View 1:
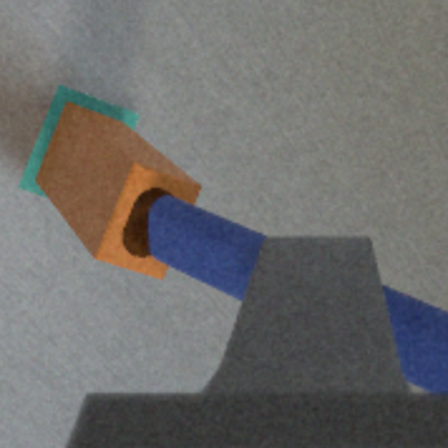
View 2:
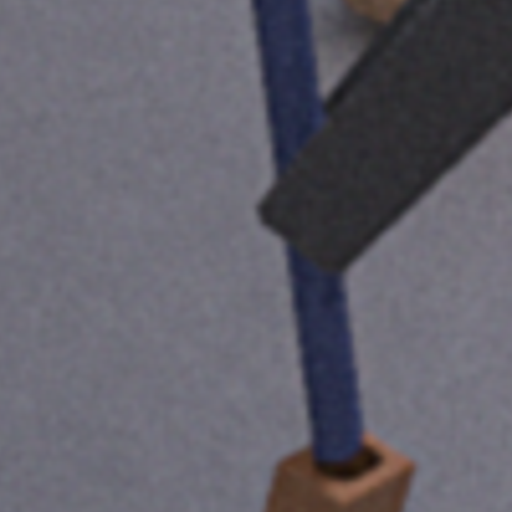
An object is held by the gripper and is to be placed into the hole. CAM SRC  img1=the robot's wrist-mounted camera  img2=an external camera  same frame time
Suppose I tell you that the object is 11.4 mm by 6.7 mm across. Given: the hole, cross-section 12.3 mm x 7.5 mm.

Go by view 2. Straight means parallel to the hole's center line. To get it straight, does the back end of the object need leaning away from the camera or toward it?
Toward the camera
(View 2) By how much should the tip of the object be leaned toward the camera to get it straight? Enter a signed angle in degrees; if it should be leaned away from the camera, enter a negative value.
-5°
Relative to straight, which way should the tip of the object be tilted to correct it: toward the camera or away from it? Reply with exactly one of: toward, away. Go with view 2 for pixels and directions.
away
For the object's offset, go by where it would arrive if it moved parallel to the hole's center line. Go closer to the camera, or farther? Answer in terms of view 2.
Closer.
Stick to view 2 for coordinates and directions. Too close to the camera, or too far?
Too far.
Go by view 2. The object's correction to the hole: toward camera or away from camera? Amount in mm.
Toward camera, 0.7 mm.
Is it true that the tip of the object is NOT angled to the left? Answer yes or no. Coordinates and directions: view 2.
yes
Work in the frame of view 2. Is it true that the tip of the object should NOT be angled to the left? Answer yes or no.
no
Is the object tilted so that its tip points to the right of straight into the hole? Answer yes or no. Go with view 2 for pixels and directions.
yes
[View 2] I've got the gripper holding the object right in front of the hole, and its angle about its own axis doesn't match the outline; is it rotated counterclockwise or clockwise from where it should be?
It's rotated 27° counterclockwise from where it should be.
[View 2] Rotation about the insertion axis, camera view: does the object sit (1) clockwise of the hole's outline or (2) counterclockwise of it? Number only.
2
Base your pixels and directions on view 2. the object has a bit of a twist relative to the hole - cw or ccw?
ccw
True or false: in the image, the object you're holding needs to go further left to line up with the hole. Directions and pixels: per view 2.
False
